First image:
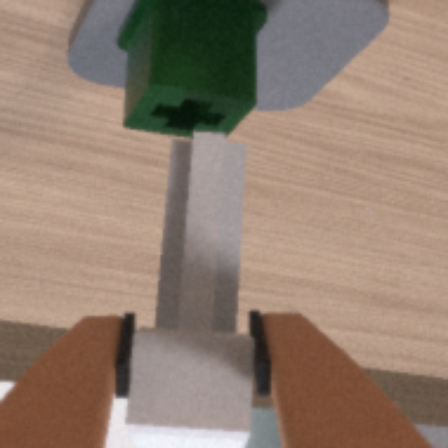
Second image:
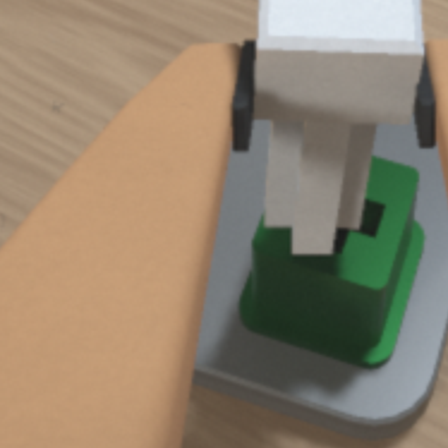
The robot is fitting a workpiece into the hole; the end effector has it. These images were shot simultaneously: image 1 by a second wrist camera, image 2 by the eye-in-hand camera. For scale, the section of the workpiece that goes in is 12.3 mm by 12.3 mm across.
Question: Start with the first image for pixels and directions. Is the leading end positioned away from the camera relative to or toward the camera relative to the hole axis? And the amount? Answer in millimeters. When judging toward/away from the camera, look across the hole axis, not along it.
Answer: Toward, 5 mm
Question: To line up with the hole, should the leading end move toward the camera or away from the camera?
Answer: Away
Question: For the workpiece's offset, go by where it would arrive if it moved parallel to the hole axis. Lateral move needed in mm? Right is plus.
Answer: -4 mm
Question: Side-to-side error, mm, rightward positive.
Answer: 4 mm
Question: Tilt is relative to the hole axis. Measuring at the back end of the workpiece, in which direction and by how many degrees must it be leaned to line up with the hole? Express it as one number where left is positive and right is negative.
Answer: -3°
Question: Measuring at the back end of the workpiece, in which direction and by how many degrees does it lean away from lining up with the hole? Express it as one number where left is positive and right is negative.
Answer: +3°
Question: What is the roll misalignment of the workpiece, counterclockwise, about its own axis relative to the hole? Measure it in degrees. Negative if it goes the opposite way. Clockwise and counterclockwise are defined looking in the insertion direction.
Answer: 18
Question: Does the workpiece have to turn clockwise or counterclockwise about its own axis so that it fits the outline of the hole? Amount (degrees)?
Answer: Clockwise, 18°
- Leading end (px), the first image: (208, 147)
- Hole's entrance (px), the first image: (188, 115)
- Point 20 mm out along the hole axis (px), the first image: (184, 225)
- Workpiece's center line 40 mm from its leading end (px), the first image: (190, 396)
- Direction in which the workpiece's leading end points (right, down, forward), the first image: [0.06, -0.89, 0.45]
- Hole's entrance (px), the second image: (337, 208)
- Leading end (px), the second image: (311, 209)
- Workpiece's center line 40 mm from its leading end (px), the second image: (336, 18)
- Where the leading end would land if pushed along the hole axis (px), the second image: (310, 241)
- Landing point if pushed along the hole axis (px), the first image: (209, 103)
